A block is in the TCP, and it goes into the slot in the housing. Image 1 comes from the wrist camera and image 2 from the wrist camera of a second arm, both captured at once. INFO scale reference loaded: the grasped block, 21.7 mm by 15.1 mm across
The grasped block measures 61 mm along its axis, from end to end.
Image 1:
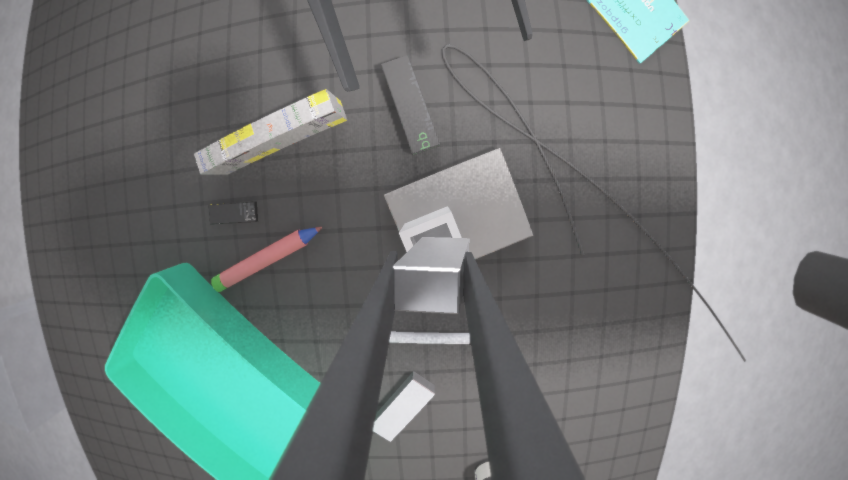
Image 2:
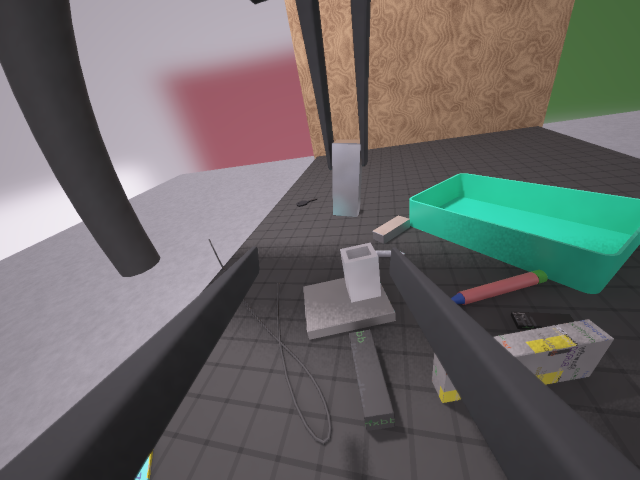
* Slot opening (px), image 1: [433, 243]
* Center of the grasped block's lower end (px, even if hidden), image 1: [445, 253]
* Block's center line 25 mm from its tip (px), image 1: [439, 265]
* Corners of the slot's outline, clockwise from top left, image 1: [409, 237], [446, 222], [457, 248], [420, 263]
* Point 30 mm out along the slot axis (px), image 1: [433, 252]
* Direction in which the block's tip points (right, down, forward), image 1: [0.16, -0.16, 0.97]
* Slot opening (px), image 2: [358, 252]
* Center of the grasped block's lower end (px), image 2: [346, 213]
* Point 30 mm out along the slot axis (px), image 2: [354, 226]
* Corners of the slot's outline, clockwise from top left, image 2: [345, 250], [367, 245], [371, 254], [348, 259]
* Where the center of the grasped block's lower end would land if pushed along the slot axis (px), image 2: [352, 253]
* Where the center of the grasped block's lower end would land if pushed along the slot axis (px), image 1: [443, 239]
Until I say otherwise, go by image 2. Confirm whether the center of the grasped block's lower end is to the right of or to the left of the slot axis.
Left
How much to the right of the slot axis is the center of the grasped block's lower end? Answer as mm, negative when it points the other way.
-5.8
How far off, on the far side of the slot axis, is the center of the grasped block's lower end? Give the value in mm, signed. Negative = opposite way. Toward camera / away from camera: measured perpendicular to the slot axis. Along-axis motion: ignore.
-0.7
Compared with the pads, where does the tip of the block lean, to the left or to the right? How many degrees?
7.9 degrees left
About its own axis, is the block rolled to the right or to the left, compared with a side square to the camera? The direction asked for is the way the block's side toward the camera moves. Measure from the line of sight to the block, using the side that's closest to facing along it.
Left
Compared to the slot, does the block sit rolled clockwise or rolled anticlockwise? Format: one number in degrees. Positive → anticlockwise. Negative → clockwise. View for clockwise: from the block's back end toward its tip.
-22.7
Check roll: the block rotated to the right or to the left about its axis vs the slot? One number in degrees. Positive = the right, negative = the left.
-22.7
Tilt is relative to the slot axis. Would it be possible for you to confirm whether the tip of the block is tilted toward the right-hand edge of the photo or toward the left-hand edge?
It is tilted toward the left-hand edge.
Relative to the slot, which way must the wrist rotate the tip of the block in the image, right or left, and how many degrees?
Right, 8.1 degrees
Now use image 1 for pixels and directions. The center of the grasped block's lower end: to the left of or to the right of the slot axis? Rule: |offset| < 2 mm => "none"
Right
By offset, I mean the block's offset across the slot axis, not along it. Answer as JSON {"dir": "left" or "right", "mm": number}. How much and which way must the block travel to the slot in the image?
{"dir": "left", "mm": 5.5}
